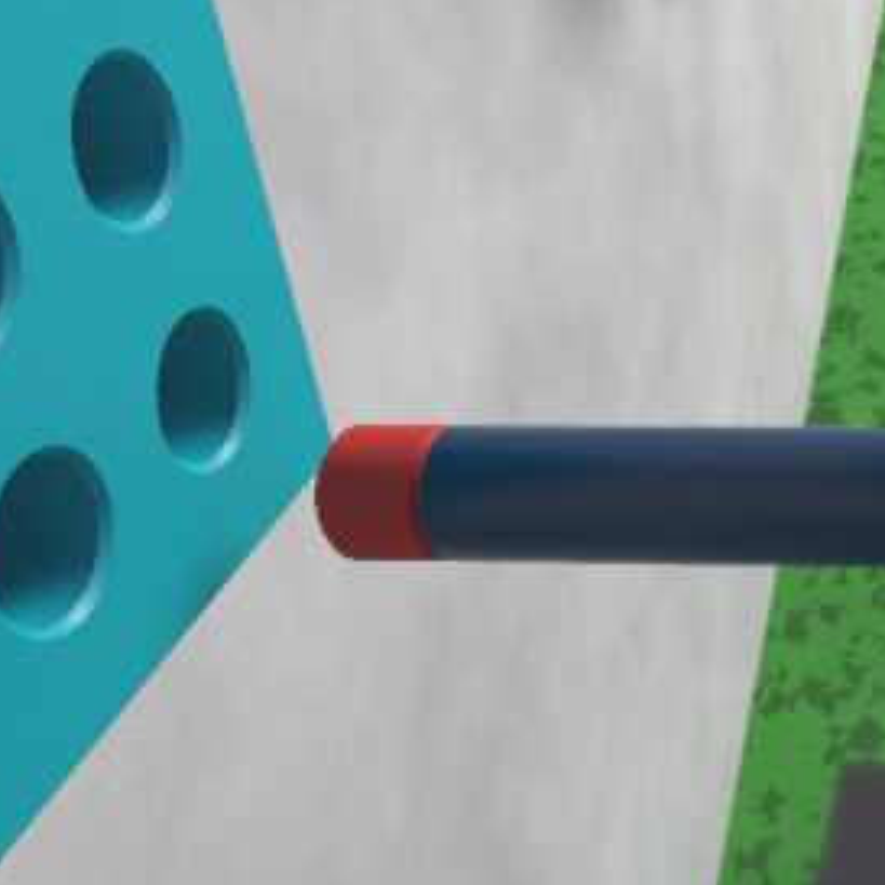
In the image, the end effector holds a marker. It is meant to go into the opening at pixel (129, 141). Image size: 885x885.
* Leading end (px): (348, 491)
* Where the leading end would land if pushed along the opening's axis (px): (247, 490)
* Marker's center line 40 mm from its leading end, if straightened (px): (807, 498)
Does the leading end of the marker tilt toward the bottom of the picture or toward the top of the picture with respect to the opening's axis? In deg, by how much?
Down, 1°
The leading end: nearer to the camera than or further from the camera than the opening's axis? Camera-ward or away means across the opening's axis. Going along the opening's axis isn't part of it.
Further
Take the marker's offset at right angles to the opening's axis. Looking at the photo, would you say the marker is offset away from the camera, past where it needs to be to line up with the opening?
Yes
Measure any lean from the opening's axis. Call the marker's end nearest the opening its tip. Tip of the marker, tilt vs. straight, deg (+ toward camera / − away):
-5°
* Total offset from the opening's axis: 32.9 mm
